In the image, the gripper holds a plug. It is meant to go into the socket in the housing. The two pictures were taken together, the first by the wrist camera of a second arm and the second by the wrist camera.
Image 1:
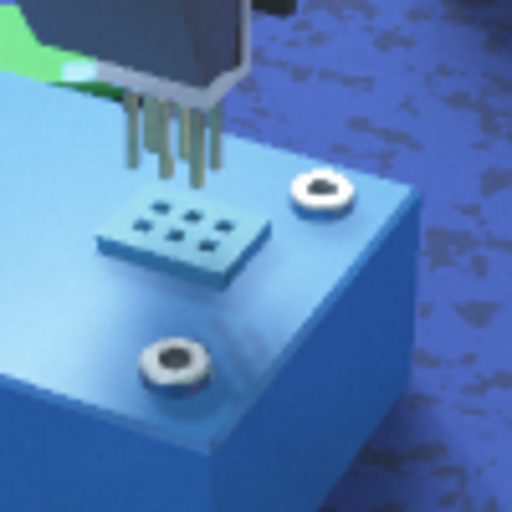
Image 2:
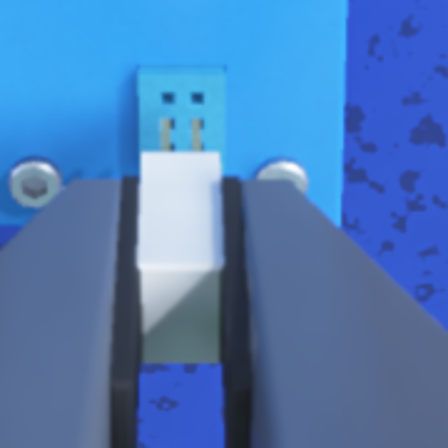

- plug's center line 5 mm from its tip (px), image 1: (173, 105)
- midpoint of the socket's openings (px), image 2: (181, 124)
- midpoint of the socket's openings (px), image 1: (184, 225)
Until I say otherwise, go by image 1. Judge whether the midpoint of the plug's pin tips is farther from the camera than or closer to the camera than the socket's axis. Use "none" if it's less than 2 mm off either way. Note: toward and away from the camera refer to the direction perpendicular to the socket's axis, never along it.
none
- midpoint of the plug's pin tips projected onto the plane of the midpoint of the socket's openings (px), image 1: (175, 223)
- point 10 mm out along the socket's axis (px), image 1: (181, 104)
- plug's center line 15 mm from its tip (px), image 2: (180, 257)
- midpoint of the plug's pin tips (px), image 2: (180, 147)
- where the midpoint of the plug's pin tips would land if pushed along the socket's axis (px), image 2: (181, 118)
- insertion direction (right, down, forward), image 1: [-0.01, 0.80, 0.61]
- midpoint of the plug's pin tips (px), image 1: (174, 168)
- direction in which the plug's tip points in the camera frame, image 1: [-0.01, 0.81, 0.59]
